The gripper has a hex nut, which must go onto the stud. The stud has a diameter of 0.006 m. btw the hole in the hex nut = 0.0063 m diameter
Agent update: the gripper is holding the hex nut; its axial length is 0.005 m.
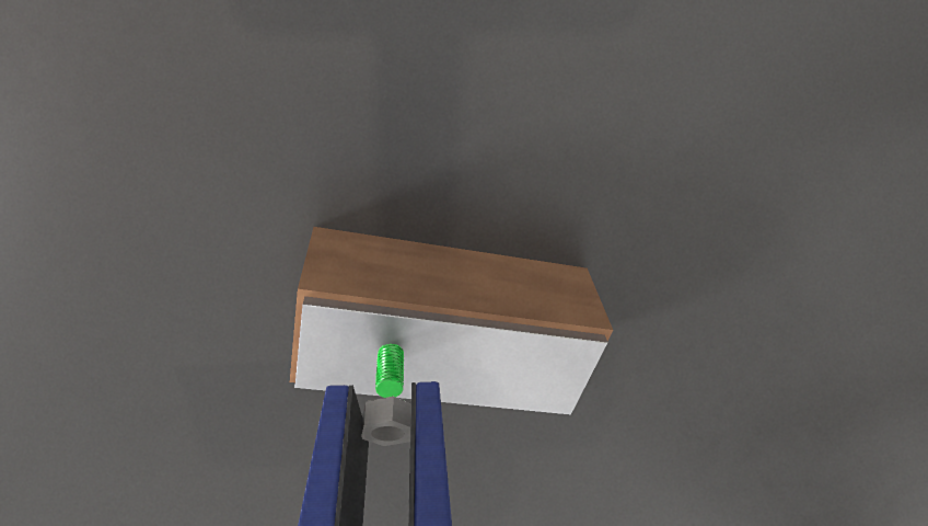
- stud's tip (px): (389, 389)
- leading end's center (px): (389, 409)
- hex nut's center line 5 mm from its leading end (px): (388, 433)
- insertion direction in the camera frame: [-0.08, -0.59, 0.81]
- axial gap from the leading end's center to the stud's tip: 7 mm
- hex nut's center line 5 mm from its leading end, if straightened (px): (388, 430)
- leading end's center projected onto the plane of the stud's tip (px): (390, 380)
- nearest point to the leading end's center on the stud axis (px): (388, 418)
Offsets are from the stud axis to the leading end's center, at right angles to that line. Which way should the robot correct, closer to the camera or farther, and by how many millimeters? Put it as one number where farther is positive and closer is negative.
+3 mm
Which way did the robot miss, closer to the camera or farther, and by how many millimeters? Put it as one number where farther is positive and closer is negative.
-3 mm
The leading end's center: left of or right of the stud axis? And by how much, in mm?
0 mm
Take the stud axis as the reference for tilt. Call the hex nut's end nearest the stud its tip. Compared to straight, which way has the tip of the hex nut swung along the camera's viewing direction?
Toward the camera
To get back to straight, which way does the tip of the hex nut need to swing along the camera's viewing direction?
Away from the camera
